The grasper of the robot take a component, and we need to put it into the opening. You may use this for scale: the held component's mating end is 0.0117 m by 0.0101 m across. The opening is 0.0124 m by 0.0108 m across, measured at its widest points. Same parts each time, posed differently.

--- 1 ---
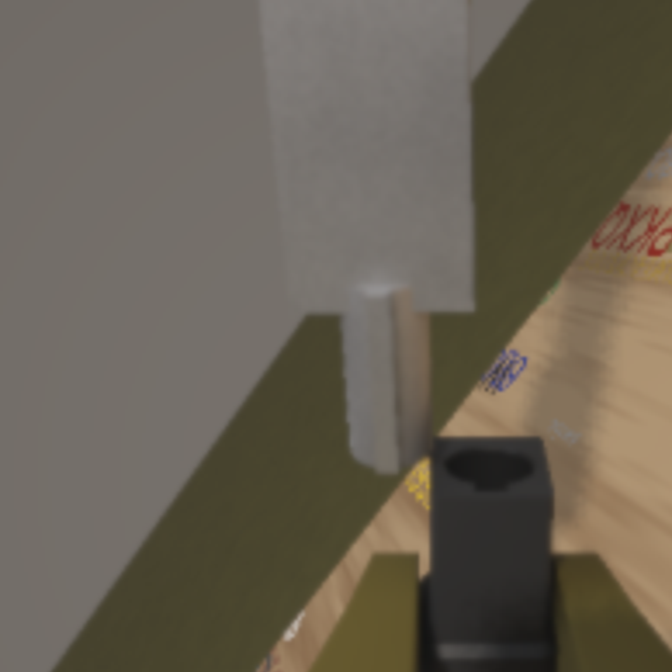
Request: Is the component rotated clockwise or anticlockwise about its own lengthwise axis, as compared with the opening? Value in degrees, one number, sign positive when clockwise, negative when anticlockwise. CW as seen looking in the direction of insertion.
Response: 3.0
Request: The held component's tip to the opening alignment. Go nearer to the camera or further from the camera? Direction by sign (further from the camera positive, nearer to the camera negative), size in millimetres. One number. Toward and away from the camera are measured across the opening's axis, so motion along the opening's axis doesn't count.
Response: 1
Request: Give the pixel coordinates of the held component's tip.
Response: (392, 450)

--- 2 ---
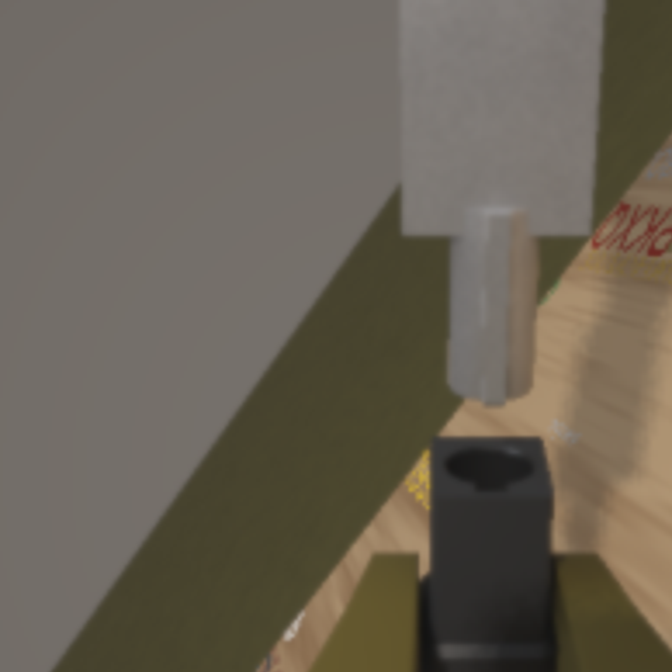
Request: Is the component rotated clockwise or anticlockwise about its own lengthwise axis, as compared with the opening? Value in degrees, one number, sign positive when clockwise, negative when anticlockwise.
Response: 0.0
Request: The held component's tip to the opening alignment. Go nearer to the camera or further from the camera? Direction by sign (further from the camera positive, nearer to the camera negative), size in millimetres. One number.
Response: 0
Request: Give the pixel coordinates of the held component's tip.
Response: (491, 387)

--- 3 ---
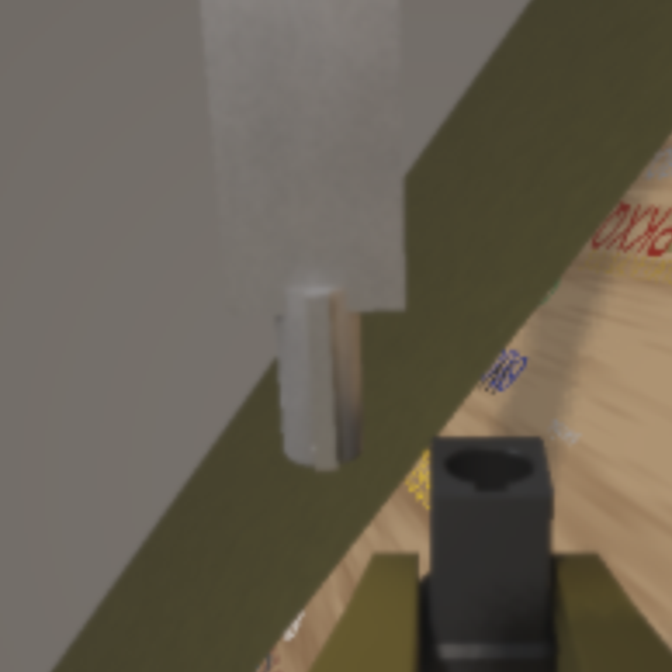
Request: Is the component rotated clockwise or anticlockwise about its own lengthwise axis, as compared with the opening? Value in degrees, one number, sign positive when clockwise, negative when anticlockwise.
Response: -6.9
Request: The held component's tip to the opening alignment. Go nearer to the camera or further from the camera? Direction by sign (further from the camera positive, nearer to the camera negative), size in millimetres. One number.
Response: -4
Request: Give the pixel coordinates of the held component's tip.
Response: (324, 450)

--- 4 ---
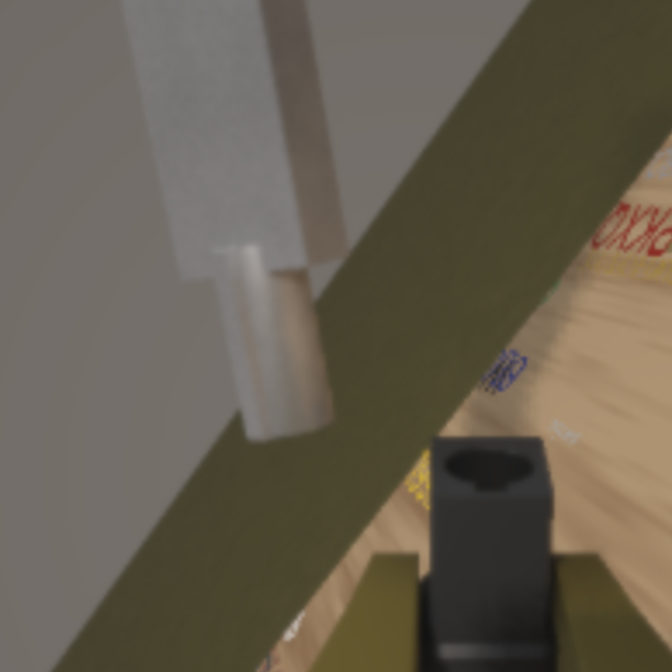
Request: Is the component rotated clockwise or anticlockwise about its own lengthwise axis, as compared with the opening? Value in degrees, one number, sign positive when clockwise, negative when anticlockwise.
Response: 35.0
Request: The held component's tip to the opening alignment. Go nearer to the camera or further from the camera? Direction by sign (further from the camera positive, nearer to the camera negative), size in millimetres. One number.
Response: 0
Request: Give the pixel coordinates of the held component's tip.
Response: (294, 426)

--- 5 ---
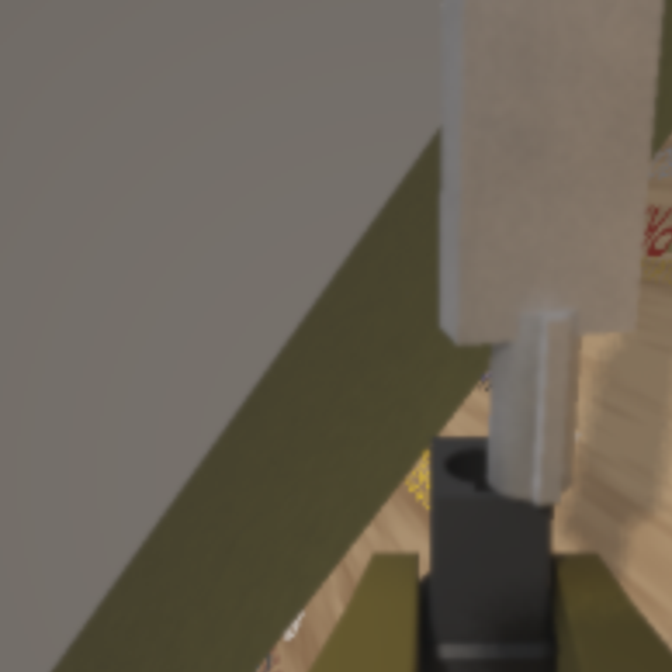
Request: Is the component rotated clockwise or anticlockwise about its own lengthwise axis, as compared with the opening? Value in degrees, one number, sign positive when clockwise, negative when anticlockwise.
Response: -15.2
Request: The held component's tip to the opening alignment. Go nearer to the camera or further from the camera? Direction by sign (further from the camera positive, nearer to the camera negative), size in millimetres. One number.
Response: 5
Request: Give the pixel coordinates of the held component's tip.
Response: (529, 482)

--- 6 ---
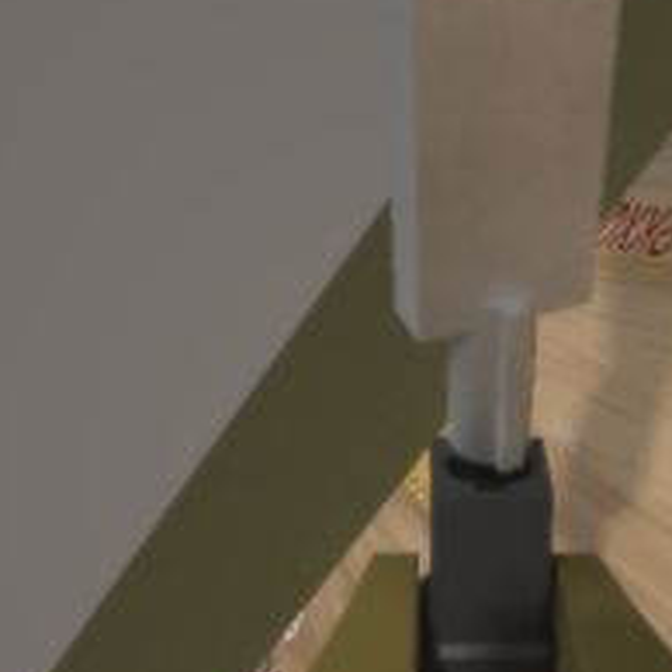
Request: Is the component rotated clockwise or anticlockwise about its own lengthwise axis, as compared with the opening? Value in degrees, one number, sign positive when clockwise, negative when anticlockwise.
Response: -21.4
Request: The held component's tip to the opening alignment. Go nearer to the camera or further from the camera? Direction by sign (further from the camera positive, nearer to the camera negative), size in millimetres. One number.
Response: 0
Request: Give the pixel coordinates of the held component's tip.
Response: (489, 438)
